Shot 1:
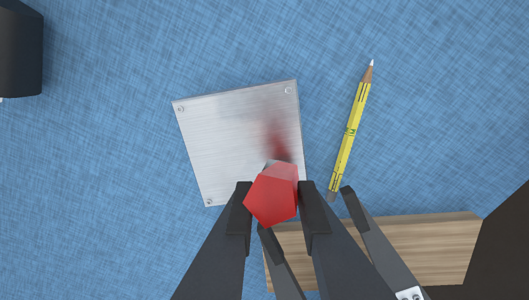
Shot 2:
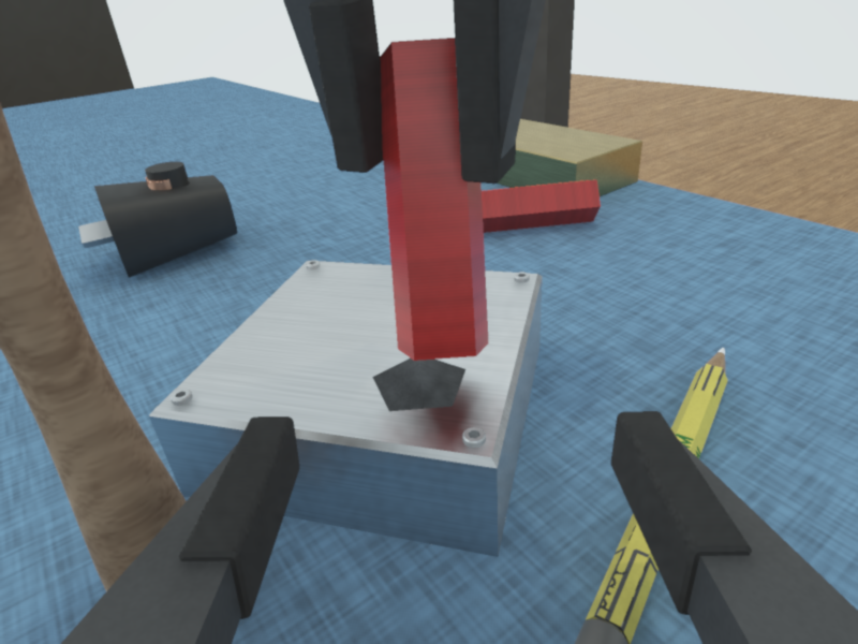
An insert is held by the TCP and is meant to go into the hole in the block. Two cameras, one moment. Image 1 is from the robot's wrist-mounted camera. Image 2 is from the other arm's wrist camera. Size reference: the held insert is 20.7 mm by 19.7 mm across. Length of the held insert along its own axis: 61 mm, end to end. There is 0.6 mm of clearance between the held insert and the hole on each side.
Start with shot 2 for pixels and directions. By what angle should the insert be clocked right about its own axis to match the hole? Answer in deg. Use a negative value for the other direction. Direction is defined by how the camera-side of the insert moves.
0
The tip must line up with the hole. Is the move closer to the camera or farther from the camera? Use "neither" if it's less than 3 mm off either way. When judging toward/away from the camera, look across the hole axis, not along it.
neither
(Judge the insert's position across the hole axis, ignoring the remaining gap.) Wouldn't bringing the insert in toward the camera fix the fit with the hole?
No
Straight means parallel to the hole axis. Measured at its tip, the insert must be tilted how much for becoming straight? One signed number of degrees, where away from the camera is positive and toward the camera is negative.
+22°
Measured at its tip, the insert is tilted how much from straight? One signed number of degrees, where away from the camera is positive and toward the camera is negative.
-22°
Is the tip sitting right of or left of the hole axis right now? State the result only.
right
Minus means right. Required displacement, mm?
6.0 mm
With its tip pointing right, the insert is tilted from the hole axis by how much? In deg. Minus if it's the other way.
-1
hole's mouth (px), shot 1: (276, 172)
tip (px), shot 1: (285, 175)
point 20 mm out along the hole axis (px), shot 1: (276, 187)
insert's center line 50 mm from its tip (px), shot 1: (274, 193)
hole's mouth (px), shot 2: (419, 382)
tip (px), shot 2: (443, 349)
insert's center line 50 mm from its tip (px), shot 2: (428, 112)
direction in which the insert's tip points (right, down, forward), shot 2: [0.07, 0.98, 0.16]
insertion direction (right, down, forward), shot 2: [0.07, 0.85, 0.52]
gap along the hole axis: 9.0 mm
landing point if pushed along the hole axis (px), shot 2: (446, 381)
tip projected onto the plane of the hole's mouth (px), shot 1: (284, 169)
